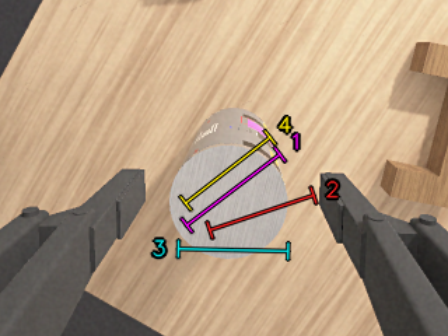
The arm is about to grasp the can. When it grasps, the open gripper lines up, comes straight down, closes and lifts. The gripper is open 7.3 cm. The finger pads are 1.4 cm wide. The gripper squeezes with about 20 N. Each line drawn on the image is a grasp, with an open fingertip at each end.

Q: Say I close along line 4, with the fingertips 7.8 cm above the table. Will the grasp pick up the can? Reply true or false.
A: true
